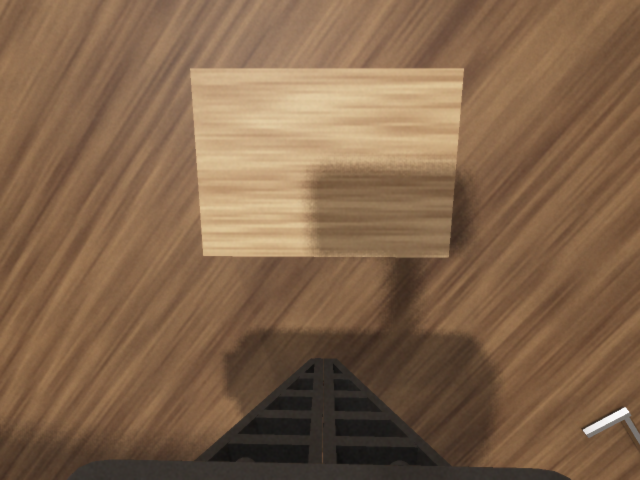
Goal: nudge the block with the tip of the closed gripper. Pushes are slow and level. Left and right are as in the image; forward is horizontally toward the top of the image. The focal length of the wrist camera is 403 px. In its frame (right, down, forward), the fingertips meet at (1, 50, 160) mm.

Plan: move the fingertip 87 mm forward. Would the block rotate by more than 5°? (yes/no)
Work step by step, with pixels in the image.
The push goes from (323, 365) to (324, 140).
In the image, it goes mostly up.
The center of mass is at (325, 164).
The push's line passes through the center of mass.
Pushing up, through the center of mass, slides it with almost no turn.
Answer: no

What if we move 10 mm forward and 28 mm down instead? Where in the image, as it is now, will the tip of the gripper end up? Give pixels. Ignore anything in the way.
(324, 313)

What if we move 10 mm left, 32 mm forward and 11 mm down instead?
(300, 278)

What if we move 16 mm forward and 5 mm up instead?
(323, 335)
